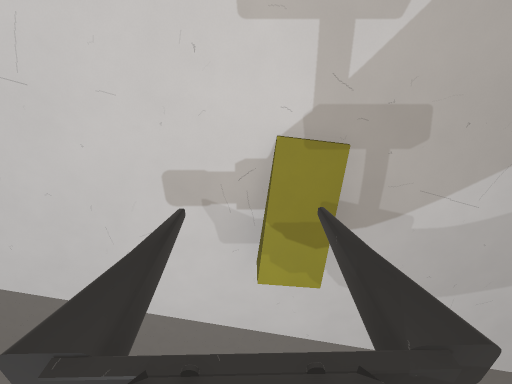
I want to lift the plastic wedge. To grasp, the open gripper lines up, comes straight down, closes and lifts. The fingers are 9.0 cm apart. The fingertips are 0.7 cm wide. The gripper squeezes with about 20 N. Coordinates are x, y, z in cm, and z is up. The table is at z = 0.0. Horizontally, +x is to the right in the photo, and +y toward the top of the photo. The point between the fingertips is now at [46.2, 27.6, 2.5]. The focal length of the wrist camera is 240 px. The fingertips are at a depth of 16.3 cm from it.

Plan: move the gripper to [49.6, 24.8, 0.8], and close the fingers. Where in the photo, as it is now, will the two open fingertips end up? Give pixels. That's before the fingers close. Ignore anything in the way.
[238, 231] and [351, 229]

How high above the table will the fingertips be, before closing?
0.8 cm

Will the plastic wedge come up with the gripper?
Yes
